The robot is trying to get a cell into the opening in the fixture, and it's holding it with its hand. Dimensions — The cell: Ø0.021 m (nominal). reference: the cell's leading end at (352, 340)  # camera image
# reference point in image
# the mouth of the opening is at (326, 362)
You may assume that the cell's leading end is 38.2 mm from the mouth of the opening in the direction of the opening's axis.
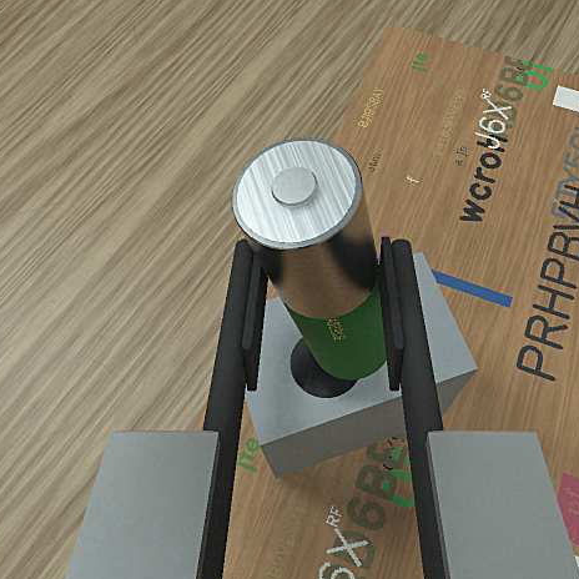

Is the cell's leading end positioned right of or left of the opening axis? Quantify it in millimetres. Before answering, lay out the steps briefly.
Bottom at (352, 340), opening at (326, 362)
Gap along the axis ≈ 38.2 mm
Pushed straight in, it lands at (347, 382)
Its miss has a component of 22.2 px right
Scale that way ≈ 3.17 px/mm
Offset = 22.2 / 3.17 = 7.0 mm
Answer: Right, 7.0 mm
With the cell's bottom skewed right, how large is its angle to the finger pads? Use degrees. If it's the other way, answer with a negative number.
10
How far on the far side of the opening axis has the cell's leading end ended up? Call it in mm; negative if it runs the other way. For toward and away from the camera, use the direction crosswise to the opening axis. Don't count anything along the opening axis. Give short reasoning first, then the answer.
Bottom at (352, 340), opening at (326, 362)
Gap along the axis ≈ 38.2 mm
Pushed straight in, it lands at (347, 382)
Its miss has a component of 18.3 px towards the camera
Scale that way ≈ 3.08 px/mm
Offset = 18.3 / 3.08 = 5.9 mm
Answer: -5.9
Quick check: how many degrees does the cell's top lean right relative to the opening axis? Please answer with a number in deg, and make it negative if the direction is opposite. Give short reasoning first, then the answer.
Bottom at (352, 340)
50 mm back along its center line: (318, 249)
If it were straight, that would be at (363, 247)
The difference has a component of 45.6 px left
At about 5.42 px/mm, that's 45.6 / 5.42 = 8.4 mm
Its top leans asin(8.4 / 50) = 10° that way, so its bottom points right
Answer: -10
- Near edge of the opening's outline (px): (323, 398)
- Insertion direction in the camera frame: [0.00, 0.45, 0.89]
